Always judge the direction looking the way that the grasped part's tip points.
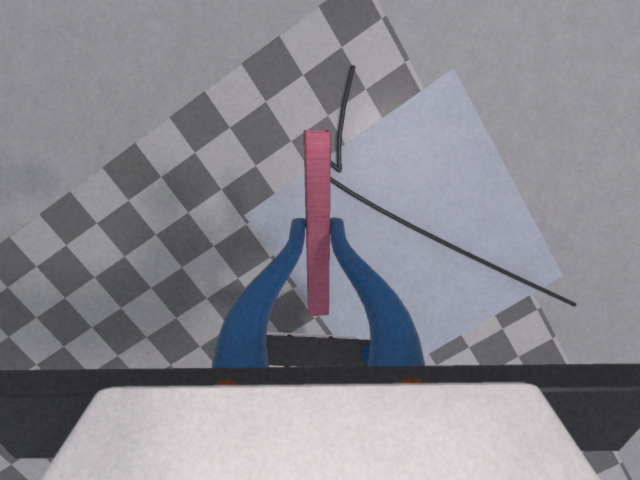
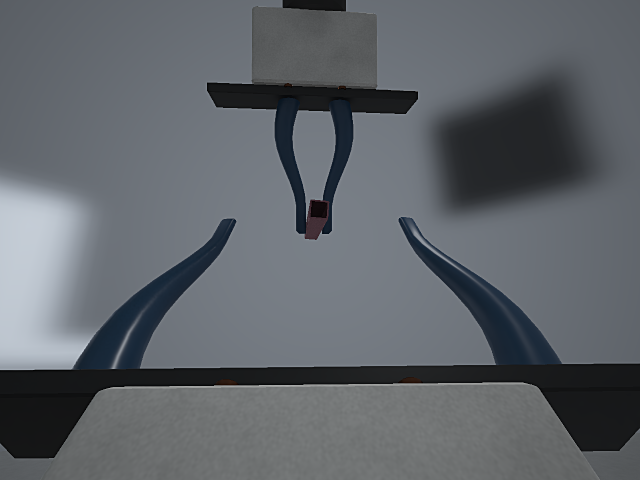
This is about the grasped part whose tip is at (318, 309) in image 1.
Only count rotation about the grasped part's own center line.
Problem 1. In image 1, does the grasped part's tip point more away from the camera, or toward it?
Away
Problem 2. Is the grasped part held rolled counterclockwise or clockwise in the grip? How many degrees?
Counterclockwise, 5°
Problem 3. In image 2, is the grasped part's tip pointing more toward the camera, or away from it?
Toward
